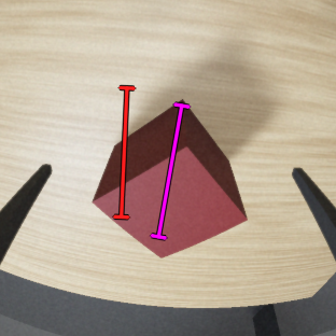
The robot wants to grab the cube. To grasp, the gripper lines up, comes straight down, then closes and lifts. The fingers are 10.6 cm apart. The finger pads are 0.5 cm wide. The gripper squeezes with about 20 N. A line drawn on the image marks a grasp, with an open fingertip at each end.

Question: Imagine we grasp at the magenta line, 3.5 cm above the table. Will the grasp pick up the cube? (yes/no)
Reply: yes
